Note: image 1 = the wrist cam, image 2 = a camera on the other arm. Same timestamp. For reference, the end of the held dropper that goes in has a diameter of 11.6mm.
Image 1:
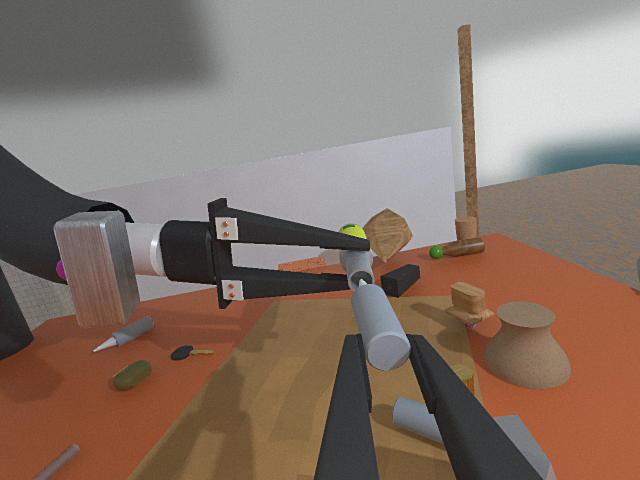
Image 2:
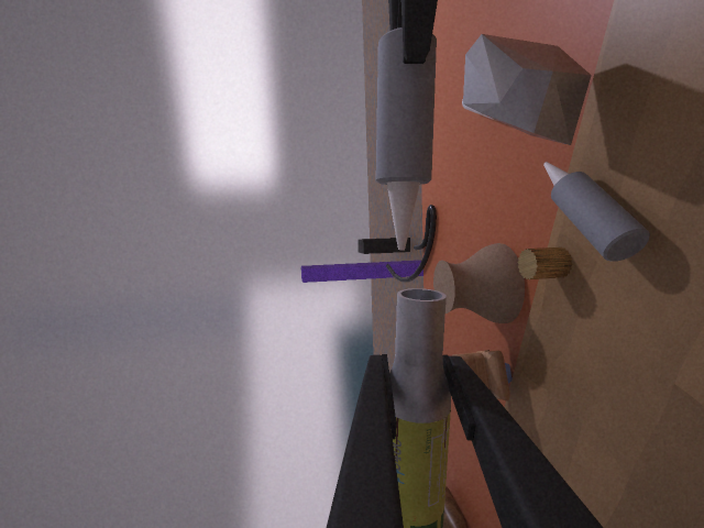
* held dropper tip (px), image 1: (361, 280)
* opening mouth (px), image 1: (361, 281)
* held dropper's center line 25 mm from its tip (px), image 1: (368, 300)
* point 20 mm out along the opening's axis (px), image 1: (364, 295)
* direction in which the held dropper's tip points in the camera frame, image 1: [-0.04, -0.31, 0.95]
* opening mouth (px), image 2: (421, 294)
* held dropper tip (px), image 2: (401, 249)
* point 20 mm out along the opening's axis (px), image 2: (423, 241)
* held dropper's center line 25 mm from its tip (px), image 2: (403, 178)
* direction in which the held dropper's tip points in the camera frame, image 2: [-0.01, 0.99, 0.12]
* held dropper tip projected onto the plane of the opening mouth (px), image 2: (399, 295)
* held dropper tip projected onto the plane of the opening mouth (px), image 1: (358, 269)
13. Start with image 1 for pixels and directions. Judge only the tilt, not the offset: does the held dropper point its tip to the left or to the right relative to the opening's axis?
left
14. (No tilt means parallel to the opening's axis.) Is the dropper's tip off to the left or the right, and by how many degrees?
The left, 4°
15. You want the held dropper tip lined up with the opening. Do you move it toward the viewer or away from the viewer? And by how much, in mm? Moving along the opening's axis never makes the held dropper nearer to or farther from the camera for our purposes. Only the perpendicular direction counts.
8.5 mm away
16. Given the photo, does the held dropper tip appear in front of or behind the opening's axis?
in front
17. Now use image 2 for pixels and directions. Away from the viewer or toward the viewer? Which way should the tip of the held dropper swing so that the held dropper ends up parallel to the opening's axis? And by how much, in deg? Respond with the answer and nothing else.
4 degrees away
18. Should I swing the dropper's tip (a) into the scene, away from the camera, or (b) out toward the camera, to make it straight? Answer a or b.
a
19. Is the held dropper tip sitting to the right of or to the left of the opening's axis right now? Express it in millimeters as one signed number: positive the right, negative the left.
-7.8
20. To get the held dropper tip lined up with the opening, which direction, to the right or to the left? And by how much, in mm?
7.8 mm right
